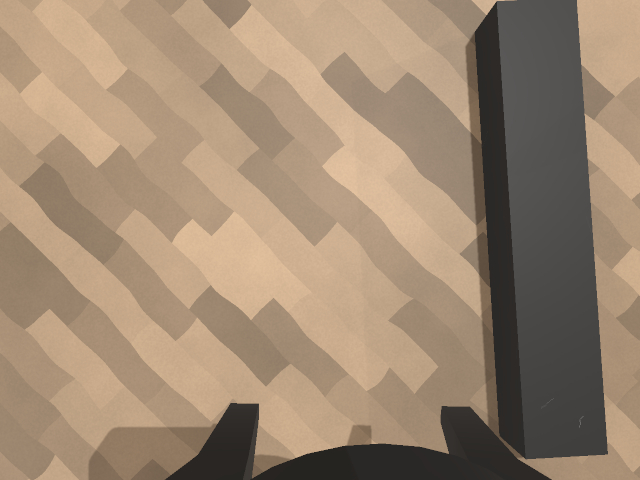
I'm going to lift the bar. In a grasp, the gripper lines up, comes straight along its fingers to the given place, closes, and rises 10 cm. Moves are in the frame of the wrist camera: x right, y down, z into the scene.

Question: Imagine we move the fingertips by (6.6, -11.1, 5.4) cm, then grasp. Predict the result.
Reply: The fingers miss it, and close on air.

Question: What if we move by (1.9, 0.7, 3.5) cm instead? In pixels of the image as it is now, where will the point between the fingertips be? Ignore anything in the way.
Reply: (411, 400)

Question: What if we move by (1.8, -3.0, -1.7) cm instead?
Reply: (447, 278)

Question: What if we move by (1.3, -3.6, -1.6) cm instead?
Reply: (423, 249)
